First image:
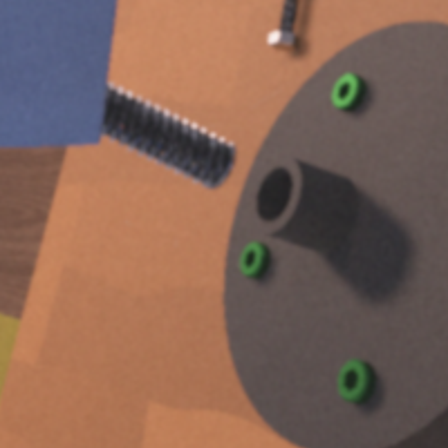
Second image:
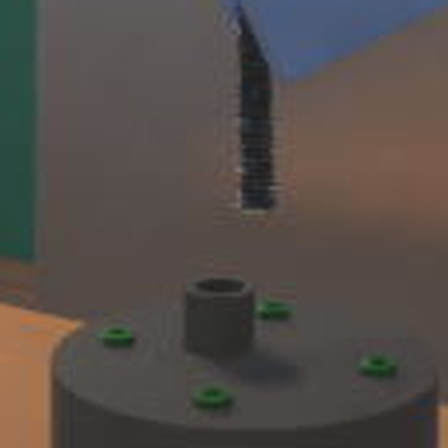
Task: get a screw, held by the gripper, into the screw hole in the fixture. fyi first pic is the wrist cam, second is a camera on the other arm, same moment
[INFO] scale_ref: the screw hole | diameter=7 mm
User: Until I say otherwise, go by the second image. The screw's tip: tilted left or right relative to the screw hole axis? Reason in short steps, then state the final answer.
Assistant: Tip at x=257, y=211
20 mm back along its center line: x=255, y=62
If it were straight, that would be at x=259, y=64
The difference has a component of 4.4 px left
At about 7.41 px/mm, that's 4.4 / 7.41 = 0.6 mm
Its back end leans asin(0.6 / 20) = 2° that way, so its tip points right
Answer: right
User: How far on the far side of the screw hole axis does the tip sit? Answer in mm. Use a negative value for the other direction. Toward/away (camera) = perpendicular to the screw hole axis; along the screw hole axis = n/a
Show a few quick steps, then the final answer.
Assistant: The second image: tip at x=257, y=211, screw hole at x=219, y=286
The first image: tip at x=223, y=167, screw hole at x=274, y=194
Let g be the gap along the axis, d the offset away from the second image's camera, and s the offset to the right in the second image
s ≈ 5.1 mm
In the second image it looks 9.9 mm out along the axis: 0.96 g + 0.29 d = 9.9
In the first image it looks -0.9 mm across the axis (down is positive): -0.72 d - 0.69 s = -0.9
Solving: g = 11.4 mm, d = -3.6 mm
Answer: -3.6
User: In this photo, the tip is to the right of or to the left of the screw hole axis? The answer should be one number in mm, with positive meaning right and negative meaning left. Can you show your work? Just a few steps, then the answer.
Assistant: Tip at x=257, y=211, screw hole at x=219, y=286
Gap along the axis ≈ 11.4 mm
Pushed straight in, it lands at x=256, y=294
Its miss has a component of 37.5 px right
Scale that way ≈ 7.35 px/mm
Offset = 37.5 / 7.35 = 5.1 mm
Answer: 5.1
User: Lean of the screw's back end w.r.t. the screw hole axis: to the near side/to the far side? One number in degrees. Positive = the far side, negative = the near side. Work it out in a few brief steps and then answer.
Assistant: If it were straight, the screw would be seen about 75° from end-on
It's seen about 86° from end-on
Its back end leans 86 - 75 = 11° to the far side, so its tip points to the near side
Answer: 11
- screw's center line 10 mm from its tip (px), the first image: x=146, y=129
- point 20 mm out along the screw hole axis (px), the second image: x=220, y=142
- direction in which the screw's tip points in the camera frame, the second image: [0.02, 0.99, -0.12]
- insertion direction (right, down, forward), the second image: [-0.01, 1.00, 0.07]
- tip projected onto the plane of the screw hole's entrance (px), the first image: x=305, y=197
